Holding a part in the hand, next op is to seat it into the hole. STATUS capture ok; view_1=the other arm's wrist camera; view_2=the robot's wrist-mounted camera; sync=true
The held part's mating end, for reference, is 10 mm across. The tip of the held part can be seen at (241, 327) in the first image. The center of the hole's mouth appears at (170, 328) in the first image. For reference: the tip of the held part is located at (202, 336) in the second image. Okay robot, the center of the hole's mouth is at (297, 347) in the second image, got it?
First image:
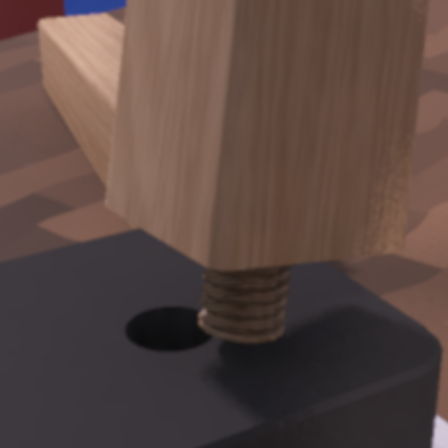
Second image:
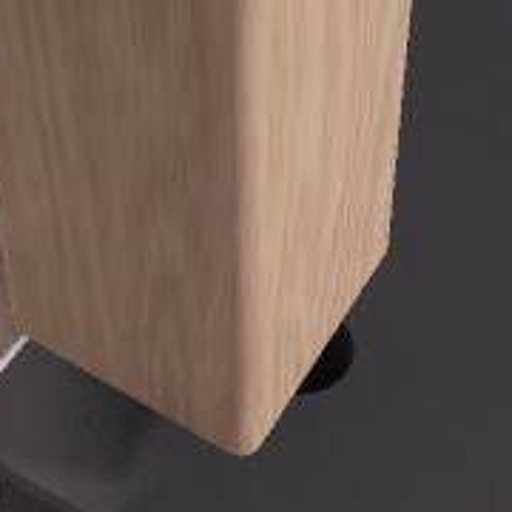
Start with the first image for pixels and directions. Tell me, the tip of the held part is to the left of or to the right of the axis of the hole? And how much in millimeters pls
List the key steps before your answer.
Bottom at (241, 327), hole at (170, 328)
Gap along the axis ≈ 2.2 mm
Pushed straight in, it lands at (241, 344)
Its miss has a component of 70.3 px to the right
Scale that way ≈ 8.75 px/mm
Offset = 70.3 / 8.75 = 8.0 mm
=> 8.0 mm right
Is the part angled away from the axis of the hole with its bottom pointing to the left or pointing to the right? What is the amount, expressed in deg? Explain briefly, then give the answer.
Bottom at (241, 327)
30 mm back along its center line: (269, 58)
If it were straight, that would be at (241, 67)
The difference has a component of 29.9 px to the right
At about 9.86 px/mm, that's 29.9 / 9.86 = 3.0 mm
Its rear end leans asin(3.0 / 30) = 6° that way, so its bottom points to the left
=> 6° left
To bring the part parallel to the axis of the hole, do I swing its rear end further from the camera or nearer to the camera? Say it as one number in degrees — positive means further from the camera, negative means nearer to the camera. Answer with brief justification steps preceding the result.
If it were straight, the part would be seen about 60° from end-on
It's seen about 69° from end-on
Its rear end leans 69 - 60 = 9° further from the camera, so its bottom points nearer to the camera
=> -9
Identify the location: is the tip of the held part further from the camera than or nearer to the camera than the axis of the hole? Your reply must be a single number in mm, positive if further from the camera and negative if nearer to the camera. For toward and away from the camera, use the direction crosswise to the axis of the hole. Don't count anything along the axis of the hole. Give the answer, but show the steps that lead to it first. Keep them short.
The first image: bottom at (241, 327), hole at (170, 328)
The second image: bottom at (202, 336), hole at (297, 347)
Let g be the gap along the axis, d the offset away from the first image's camera, and s the offset to the right in the first image
s ≈ 8.0 mm
In the first image it looks -0.2 mm out along the axis: 0.87 g + 0.5 d - 0.02 s = -0.2
In the second image it looks 0.2 mm out along the axis: 0.57 g - 0.68 d - 0.46 s = 0.2
Solving: g = 2.2 mm, d = -3.9 mm
=> -3.9
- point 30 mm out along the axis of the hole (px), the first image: (162, 77)
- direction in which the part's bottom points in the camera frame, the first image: [-0.11, 0.93, 0.35]
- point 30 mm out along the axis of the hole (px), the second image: (316, 133)
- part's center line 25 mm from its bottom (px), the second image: (197, 208)
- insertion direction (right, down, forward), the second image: [0.07, 0.54, 0.84]
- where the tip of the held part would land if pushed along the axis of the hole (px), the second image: (201, 349)
